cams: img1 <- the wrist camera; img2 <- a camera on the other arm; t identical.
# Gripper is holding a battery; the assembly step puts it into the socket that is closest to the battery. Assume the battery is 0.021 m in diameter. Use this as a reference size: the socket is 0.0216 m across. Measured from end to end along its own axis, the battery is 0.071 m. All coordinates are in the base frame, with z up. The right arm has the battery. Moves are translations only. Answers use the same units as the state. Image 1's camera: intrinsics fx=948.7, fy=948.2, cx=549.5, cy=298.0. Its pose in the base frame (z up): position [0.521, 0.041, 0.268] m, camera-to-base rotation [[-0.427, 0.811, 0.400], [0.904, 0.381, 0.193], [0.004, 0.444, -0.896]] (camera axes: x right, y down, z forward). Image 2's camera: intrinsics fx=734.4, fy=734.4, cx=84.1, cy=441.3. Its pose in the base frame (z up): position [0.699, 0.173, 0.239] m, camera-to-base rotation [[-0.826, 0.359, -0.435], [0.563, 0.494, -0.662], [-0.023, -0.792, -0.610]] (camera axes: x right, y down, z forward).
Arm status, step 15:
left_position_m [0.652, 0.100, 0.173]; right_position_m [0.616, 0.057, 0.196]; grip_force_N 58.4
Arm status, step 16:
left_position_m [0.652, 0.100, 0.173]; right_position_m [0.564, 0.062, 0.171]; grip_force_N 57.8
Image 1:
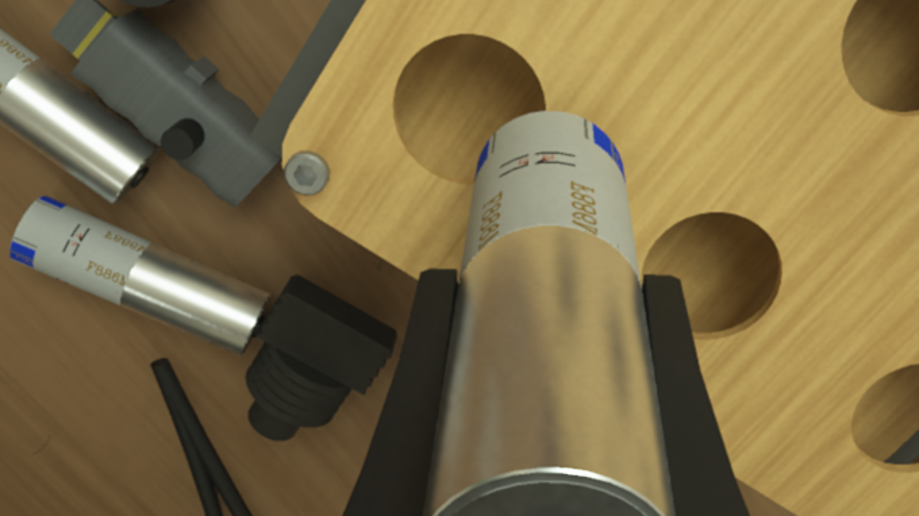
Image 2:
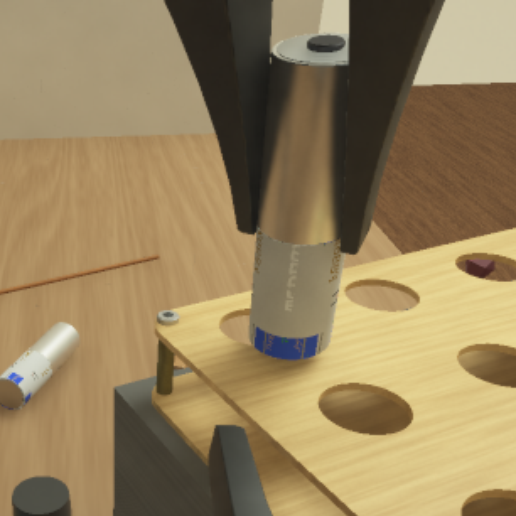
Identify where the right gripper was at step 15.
[0.616, 0.057, 0.196]

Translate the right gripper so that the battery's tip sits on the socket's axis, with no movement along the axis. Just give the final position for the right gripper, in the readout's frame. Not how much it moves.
[0.561, 0.048, 0.171]
